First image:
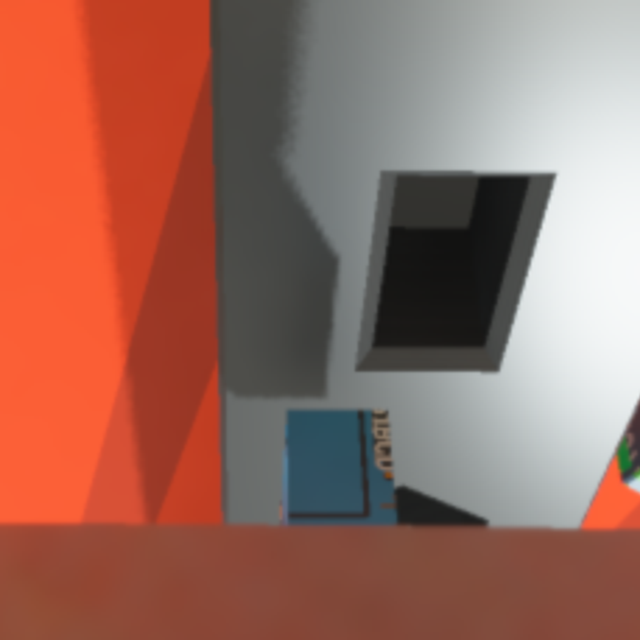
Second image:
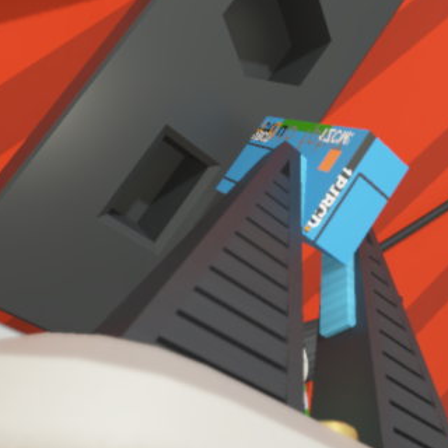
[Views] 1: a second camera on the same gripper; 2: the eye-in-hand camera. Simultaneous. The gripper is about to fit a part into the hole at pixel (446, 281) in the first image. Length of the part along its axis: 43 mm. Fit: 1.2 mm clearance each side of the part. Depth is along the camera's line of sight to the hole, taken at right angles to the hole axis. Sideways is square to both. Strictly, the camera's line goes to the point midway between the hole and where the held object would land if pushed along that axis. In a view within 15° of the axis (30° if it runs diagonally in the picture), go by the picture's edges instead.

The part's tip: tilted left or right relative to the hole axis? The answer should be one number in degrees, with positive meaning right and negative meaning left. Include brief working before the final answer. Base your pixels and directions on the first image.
Tip at [330, 470]
10 mm back along its center line: [333, 537]
If it were straight, that would be at [333, 537]
The difference has a component of 0.0 px right
At about 8.56 px/mm, that's 0.0 / 8.56 = 0.0 mm
Its rear end leans asin(0.0 / 10) = 0° that way
=> 0
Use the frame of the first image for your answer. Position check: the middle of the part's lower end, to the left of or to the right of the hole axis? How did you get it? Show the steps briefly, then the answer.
Tip at [330, 470], hole at [446, 281]
Gap along the axis ≈ 12.2 mm
Pushed straight in, it lands at [327, 394]
Its miss has a component of 126.6 px left
Scale that way ≈ 8.44 px/mm
Offset = 126.6 / 8.44 = 15.0 mm
=> left
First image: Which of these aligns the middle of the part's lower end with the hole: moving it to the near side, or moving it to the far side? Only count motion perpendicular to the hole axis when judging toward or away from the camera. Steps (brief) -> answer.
The first image: tip at [330, 470], hole at [446, 281]
The second image: tip at [259, 165], hole at [162, 190]
Let g be the gap along the axis, d the offset away from the first image's camera, and s the offset to the right in the first image
s ≈ -15.0 mm
In the first image it looks 18.8 mm out along the axis: 0.67 g + 0.74 d + 0.07 s = 18.8
In the second image it looks -18.4 mm across the axis (down is positive): -0.98 d + 0.2 s = -18.4
Solving: g = 12.3 mm, d = 15.7 mm
=> near side
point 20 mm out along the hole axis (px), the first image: [462, 416]
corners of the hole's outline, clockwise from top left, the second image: [168, 135], [211, 167], [156, 245], [108, 215]
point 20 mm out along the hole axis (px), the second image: [185, 207]
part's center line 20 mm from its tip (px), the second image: [297, 178]
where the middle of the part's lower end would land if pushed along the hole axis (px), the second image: [240, 159]
